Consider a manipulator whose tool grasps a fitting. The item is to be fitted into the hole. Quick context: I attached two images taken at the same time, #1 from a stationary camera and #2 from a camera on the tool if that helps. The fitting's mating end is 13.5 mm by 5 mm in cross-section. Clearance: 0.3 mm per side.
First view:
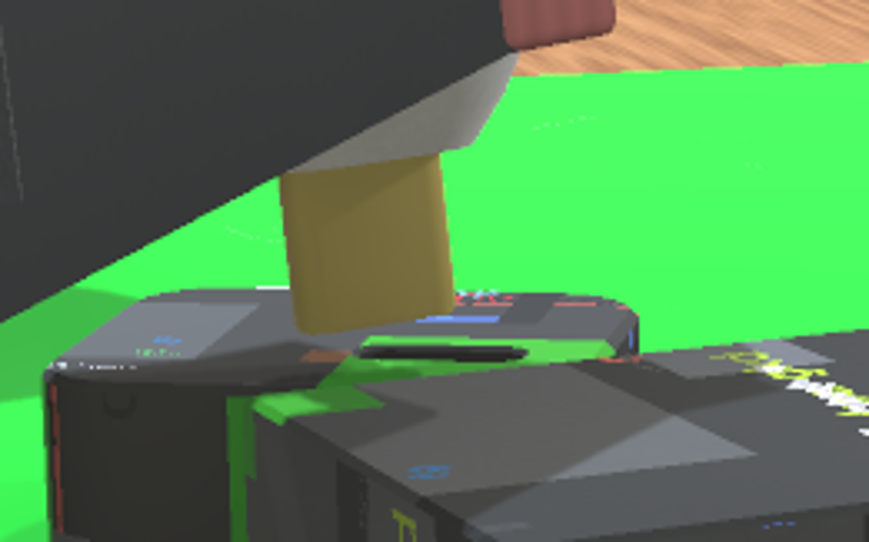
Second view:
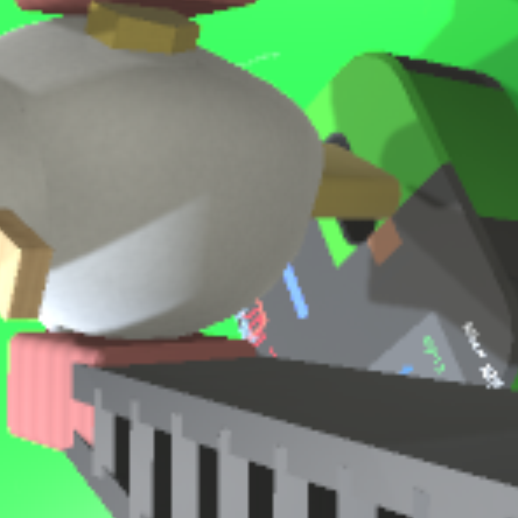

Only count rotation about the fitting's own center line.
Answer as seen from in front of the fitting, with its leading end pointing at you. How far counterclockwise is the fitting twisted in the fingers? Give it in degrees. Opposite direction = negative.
22.4
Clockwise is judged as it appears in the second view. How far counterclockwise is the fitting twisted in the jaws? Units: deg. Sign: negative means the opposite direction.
-22.4
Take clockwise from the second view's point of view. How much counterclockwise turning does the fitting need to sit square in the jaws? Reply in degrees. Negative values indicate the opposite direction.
22.4
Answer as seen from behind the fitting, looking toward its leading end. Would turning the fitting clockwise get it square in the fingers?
No
